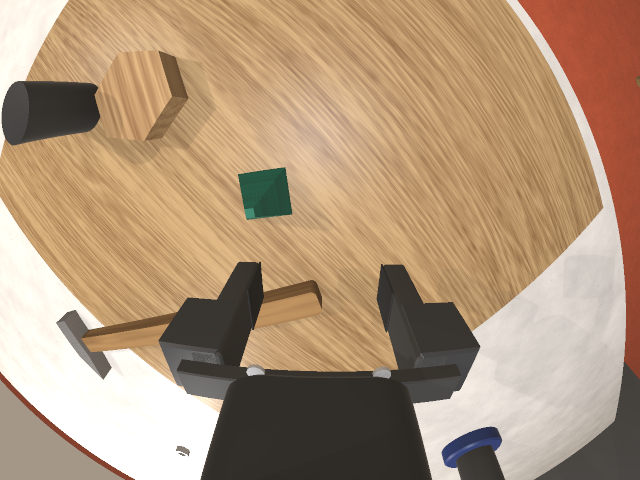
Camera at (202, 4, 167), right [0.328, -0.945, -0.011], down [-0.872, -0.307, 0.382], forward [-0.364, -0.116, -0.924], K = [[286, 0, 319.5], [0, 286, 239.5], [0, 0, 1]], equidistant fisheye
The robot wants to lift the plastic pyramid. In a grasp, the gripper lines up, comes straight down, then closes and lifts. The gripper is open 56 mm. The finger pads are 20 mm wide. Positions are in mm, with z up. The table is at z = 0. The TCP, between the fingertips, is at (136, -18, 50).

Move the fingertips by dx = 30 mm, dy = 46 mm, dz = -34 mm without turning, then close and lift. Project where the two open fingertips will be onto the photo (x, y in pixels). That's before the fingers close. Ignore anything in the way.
(211, 178) and (311, 177)

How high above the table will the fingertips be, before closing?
16 mm

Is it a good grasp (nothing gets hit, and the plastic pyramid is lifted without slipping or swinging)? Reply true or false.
true

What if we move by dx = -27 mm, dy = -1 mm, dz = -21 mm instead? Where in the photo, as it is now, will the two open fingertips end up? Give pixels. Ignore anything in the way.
(259, 300) and (354, 302)

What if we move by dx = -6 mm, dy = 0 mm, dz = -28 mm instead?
(269, 263) and (366, 265)

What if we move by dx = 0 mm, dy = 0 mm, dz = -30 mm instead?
(272, 253) and (369, 255)

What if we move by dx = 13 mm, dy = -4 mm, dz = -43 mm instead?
(288, 227) and (381, 229)

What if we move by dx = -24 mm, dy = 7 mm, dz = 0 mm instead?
(238, 311) and (346, 315)

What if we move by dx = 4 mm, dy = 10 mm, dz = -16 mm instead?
(251, 253) and (358, 255)

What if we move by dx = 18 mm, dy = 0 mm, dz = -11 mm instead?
(275, 239) and (389, 241)

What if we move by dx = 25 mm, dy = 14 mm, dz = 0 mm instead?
(245, 224) and (372, 226)
